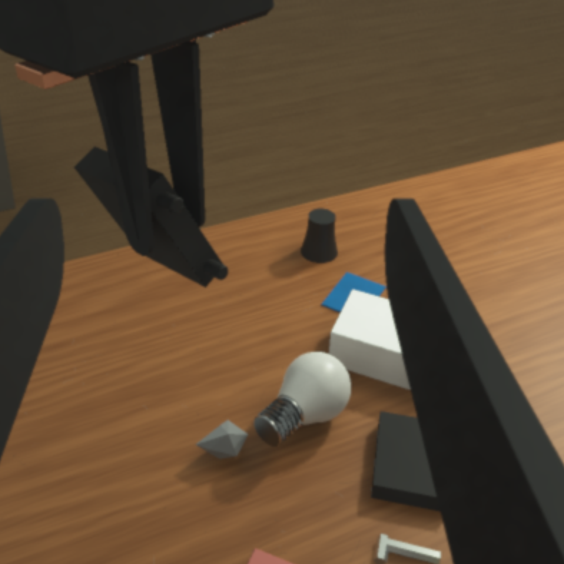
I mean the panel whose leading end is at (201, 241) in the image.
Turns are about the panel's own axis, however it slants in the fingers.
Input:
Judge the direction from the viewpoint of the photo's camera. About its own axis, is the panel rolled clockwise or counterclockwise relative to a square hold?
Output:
counterclockwise

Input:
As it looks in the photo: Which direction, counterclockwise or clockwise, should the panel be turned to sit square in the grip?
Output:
clockwise
